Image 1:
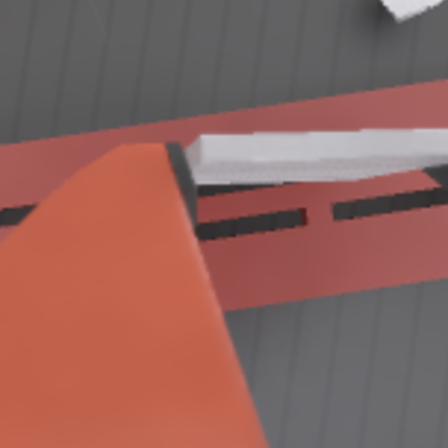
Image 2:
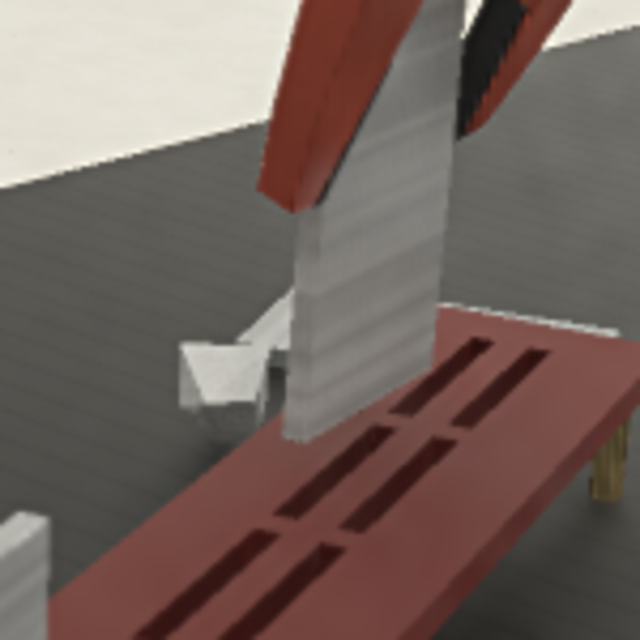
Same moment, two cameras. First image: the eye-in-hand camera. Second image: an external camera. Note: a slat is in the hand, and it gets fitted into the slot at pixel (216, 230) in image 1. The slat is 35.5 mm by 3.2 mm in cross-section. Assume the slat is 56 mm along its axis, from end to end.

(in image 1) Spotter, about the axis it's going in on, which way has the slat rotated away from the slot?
Clockwise

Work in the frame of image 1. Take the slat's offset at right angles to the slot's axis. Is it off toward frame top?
Yes

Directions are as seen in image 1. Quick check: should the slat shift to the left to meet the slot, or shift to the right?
It should shift to the left.

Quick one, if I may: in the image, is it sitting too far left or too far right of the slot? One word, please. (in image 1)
right

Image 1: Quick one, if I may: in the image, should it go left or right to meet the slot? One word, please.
left
